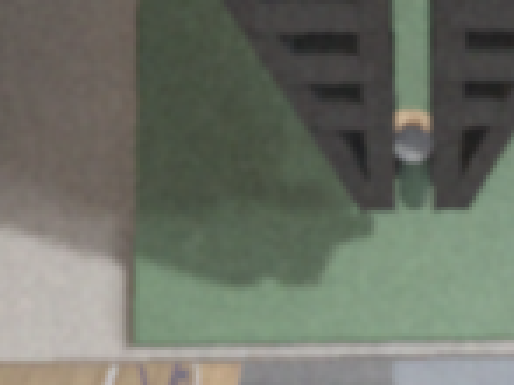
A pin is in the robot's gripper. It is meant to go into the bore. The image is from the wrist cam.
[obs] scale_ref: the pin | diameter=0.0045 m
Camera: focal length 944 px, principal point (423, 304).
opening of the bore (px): (409, 135)
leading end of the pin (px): (414, 195)
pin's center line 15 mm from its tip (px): (413, 170)
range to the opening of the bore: 14.8 cm
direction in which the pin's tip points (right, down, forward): [-0.01, 0.11, 0.99]
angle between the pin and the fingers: 38.2°
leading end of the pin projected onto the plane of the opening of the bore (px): (414, 201)

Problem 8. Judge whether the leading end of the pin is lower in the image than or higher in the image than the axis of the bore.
lower

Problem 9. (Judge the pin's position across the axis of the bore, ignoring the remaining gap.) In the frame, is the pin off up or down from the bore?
down
